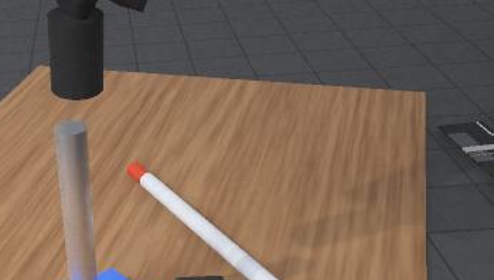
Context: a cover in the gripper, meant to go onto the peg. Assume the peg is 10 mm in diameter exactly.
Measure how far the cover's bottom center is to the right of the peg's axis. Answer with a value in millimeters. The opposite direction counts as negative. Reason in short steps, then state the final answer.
Bottom at (77, 88), peg at (70, 127)
Gap along the axis ≈ 5.4 mm
Pushed straight on, it lands at (78, 106)
Its miss has a component of 9.8 px to the right
Scale that way ≈ 3.26 px/mm
Offset = 9.8 / 3.26 = 3.0 mm
Final answer: +3.0
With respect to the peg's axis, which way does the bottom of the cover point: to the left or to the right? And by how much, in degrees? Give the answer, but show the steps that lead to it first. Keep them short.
Bottom at (77, 88)
20 mm back along its center line: (75, 20)
If it were straight, that would be at (72, 20)
The difference has a component of 3.3 px to the right
At about 3.47 px/mm, that's 3.3 / 3.47 = 1.0 mm
Its top leans asin(1.0 / 20) = 3° that way, so its bottom points to the left
Final answer: Left, 3 degrees
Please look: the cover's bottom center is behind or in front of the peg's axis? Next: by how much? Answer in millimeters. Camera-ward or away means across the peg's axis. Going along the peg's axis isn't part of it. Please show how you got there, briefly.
Bottom at (77, 88), peg at (70, 127)
Gap along the axis ≈ 5.4 mm
Pushed straight on, it lands at (78, 106)
Its miss has a component of 20.8 px away from the viewer
Scale that way ≈ 1.37 px/mm
Offset = 20.8 / 1.37 = 15.2 mm
Final answer: Behind, 15.2 mm
